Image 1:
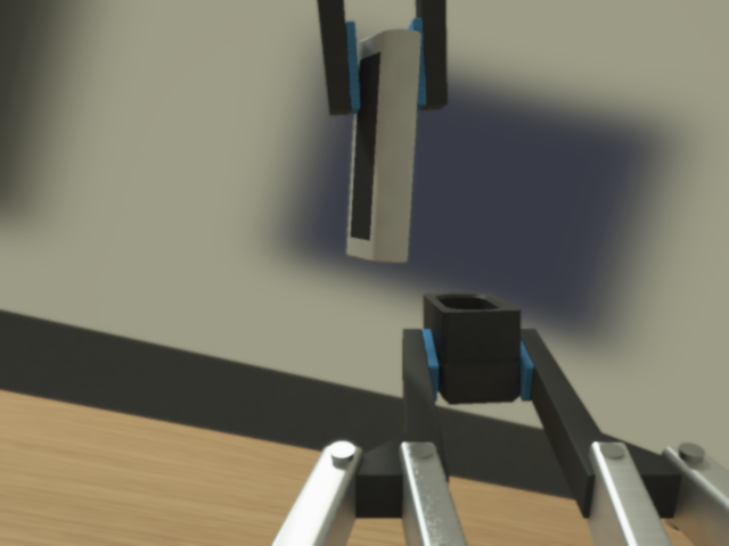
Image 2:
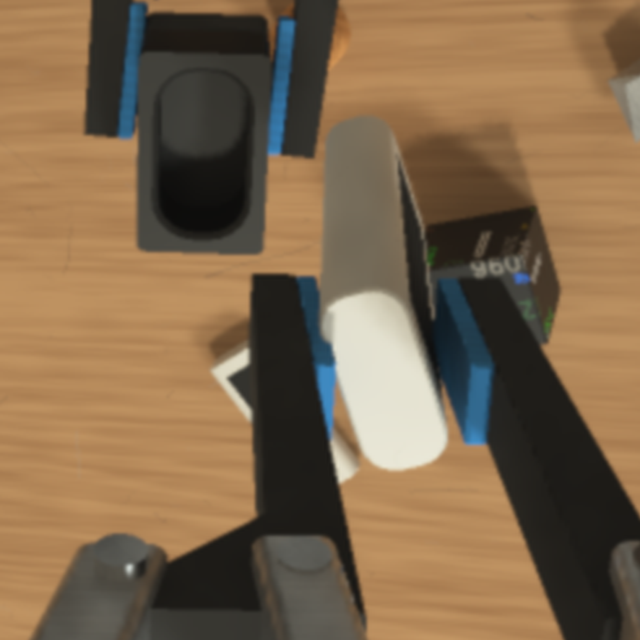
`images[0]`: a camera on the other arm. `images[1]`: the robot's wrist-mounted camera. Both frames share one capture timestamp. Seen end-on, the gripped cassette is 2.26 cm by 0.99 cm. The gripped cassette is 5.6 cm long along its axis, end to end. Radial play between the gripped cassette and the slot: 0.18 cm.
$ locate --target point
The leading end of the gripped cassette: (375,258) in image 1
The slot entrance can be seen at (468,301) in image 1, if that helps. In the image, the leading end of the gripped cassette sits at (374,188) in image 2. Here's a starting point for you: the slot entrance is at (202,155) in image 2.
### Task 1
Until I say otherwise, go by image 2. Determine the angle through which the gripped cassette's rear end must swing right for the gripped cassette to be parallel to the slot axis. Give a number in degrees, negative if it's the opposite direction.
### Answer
4.2
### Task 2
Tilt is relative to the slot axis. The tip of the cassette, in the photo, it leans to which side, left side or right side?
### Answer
right
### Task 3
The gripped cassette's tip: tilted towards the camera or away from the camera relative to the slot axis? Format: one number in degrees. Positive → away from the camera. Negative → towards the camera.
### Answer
0.6
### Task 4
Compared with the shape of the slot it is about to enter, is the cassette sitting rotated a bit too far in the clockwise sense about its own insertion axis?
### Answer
No
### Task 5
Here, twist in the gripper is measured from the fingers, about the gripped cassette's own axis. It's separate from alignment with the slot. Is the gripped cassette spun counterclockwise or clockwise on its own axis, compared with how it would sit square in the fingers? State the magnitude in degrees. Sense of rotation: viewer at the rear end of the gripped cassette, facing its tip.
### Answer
20.3 degrees counterclockwise
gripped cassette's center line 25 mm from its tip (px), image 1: (381,162)
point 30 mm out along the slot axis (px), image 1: (468,189)
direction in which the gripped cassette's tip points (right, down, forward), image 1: [-0.06, 0.99, 0.11]
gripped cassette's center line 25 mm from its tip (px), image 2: (378,261)
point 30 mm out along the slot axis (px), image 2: (199,236)
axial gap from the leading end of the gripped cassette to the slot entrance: 12.3 mm
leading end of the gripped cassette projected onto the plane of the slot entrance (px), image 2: (367,157)
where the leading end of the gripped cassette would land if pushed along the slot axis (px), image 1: (376,304)
